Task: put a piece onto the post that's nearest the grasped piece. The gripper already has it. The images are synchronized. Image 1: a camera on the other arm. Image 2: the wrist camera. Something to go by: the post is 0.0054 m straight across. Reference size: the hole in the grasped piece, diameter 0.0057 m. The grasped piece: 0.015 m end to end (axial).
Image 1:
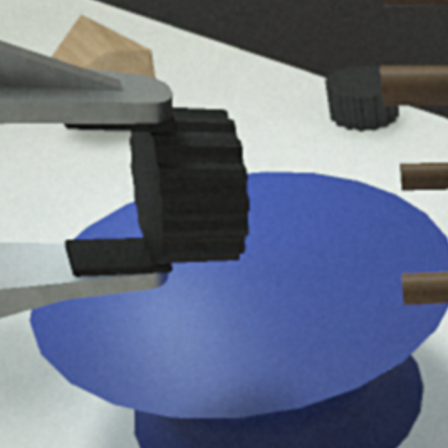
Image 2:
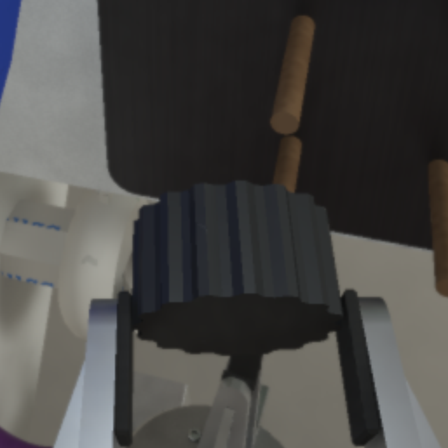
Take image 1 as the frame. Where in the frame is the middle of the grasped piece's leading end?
(228, 186)
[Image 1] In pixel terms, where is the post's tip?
(400, 177)
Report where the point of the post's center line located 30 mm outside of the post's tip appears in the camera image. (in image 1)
(241, 180)
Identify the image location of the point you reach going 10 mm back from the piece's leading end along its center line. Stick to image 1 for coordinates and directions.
(175, 186)
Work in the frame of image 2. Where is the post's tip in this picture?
(284, 123)
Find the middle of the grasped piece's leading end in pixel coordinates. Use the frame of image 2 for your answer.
(229, 223)
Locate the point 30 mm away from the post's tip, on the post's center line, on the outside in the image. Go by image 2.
(262, 239)
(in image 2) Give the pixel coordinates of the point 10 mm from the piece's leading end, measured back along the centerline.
(234, 290)
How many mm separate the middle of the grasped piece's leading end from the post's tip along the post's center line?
34.0 mm
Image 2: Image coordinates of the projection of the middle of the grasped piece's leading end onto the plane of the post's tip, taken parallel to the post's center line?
(261, 93)
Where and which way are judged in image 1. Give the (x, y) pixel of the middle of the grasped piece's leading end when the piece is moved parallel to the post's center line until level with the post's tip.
(402, 181)
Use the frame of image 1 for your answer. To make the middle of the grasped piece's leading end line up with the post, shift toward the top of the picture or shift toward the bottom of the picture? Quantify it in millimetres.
up, 0.9 mm
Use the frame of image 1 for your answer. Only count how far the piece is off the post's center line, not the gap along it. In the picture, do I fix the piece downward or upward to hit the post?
Fix it upward in the picture.
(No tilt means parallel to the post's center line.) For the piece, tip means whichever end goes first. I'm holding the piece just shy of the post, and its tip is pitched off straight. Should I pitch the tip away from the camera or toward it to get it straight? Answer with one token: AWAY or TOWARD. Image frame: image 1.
TOWARD
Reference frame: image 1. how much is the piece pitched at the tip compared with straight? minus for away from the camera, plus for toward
-25°
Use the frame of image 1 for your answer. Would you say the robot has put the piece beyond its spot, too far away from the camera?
Yes
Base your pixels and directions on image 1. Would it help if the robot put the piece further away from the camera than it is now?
No
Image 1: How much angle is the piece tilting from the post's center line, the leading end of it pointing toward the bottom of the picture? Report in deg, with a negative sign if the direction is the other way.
2
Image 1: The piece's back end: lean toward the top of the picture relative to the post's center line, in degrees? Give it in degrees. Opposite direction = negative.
2
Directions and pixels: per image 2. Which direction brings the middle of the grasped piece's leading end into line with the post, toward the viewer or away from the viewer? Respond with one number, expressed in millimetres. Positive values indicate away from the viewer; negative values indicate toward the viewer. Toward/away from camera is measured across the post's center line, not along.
5.8
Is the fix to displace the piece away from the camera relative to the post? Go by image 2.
Yes
